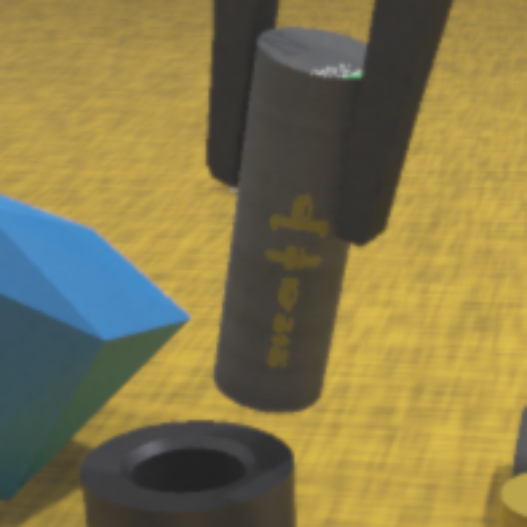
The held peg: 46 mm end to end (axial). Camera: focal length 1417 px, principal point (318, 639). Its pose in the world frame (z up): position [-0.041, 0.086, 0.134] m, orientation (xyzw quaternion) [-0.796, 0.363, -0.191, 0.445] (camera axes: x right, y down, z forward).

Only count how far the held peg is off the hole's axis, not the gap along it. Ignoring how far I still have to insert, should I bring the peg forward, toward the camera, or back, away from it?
I should bring it forward.

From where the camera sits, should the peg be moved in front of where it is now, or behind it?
in front

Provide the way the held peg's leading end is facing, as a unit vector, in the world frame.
[0.00, 0.24, -0.97]

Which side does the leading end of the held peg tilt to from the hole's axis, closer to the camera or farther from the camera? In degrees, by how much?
10° farther

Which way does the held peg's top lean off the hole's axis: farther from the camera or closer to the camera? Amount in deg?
10° closer

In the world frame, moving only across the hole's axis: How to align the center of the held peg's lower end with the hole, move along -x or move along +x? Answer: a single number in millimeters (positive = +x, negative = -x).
-12.3

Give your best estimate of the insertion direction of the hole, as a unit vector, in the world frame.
[0.00, 0.00, -1.00]

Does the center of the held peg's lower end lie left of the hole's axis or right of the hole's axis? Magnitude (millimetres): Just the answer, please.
11.9 mm right

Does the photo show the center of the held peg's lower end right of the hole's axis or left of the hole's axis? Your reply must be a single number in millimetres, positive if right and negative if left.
+11.9

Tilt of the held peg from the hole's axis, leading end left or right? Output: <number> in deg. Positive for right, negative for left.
-10

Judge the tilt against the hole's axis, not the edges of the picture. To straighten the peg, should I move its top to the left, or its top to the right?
Top to the left

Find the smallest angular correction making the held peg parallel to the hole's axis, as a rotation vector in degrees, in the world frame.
[-14, 0, 0]
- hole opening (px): (187, 463)
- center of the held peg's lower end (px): (267, 382)
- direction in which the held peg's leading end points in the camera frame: [-0.16, 0.74, 0.65]
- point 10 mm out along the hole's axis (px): (182, 396)
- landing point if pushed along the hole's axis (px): (270, 443)
